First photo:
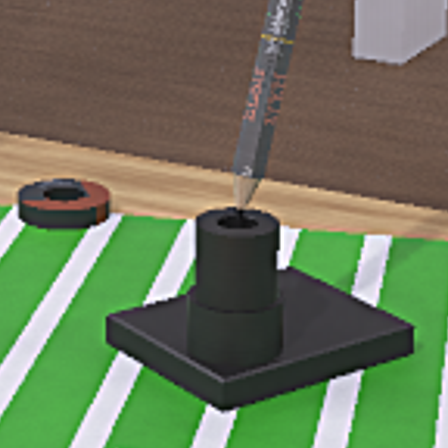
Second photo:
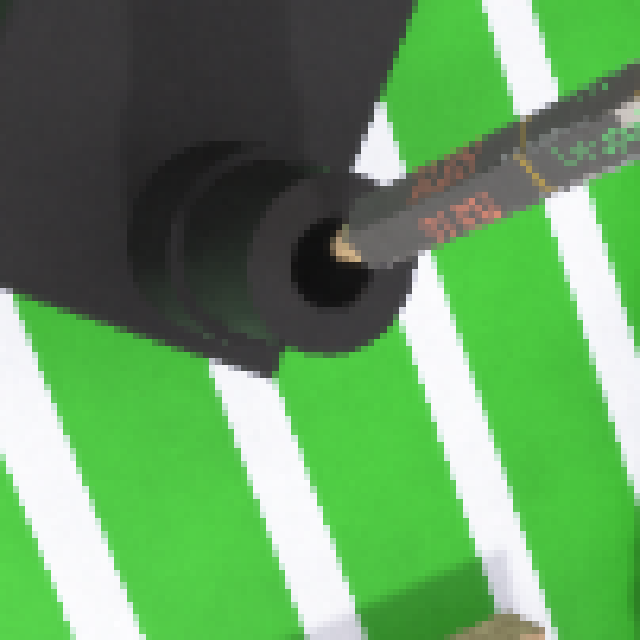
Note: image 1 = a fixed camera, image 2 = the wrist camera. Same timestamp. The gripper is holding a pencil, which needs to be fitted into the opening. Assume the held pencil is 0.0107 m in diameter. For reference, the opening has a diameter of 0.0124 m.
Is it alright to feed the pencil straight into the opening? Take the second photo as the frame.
Not yet. Swing the pencil's rear end 18° down in the image, pivoting on its leading end. Shift the pencil 1.3 mm down in the image and 1.1 mm farther from the camera. Then push it straight in.
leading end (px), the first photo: [237, 218]
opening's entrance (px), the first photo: [237, 221]
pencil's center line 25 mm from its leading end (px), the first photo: [255, 138]
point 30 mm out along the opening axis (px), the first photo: [239, 127]
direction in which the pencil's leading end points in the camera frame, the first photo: [-0.21, 0.98, 0.04]
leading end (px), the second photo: [331, 253]
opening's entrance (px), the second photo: [335, 263]
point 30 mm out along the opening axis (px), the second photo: [439, 288]
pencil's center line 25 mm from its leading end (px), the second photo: [421, 211]
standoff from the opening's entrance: 0.3 mm
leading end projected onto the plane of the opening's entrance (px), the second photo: [330, 253]
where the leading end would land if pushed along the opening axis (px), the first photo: [237, 219]
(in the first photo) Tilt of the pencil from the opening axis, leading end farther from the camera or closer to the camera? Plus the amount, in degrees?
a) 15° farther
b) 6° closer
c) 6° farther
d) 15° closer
d
